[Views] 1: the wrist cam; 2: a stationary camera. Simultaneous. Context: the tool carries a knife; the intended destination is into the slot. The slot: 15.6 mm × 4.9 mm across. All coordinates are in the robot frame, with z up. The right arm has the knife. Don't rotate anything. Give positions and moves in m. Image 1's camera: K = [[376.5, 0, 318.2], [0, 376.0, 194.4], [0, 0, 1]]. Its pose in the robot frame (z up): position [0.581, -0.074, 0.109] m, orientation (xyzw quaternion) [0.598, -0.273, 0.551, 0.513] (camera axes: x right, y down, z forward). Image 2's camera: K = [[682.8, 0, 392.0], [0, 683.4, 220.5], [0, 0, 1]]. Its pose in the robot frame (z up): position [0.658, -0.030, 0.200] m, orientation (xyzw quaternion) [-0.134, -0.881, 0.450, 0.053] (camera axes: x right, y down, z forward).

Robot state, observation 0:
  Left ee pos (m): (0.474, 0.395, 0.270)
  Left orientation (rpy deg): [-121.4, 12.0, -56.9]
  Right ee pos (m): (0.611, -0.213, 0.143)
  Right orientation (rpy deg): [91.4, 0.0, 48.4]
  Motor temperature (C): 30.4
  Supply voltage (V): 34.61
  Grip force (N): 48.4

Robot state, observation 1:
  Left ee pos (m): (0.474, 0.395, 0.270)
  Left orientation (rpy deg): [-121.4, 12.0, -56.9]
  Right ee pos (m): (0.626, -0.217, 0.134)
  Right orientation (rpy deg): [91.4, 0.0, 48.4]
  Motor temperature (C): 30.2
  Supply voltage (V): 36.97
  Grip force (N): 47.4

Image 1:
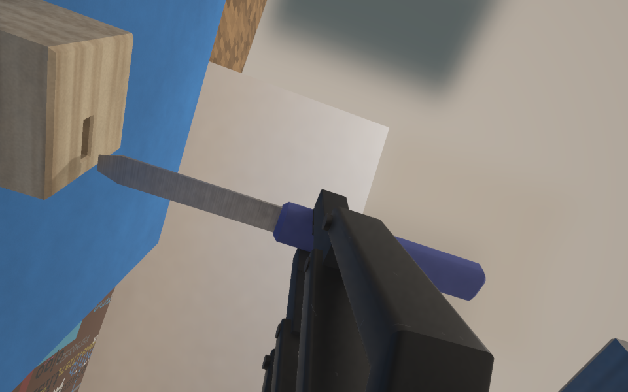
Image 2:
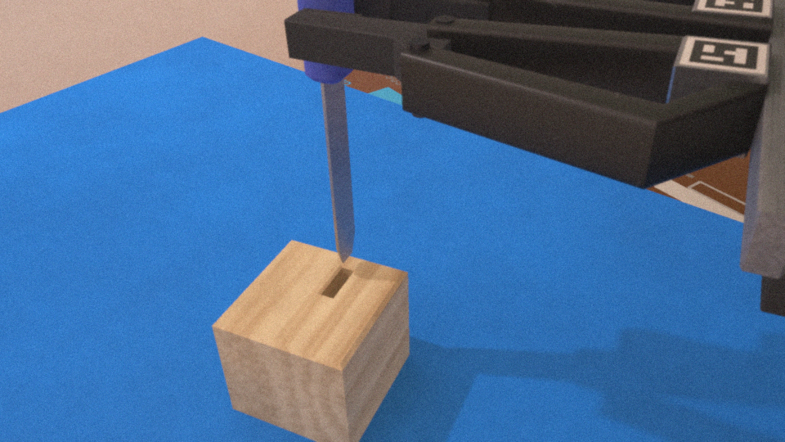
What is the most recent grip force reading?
47.4 N
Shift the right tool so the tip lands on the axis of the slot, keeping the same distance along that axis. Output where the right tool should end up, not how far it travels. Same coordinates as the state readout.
(0.631, -0.211, 0.134)
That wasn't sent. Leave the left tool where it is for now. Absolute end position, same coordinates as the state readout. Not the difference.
(0.474, 0.395, 0.270)
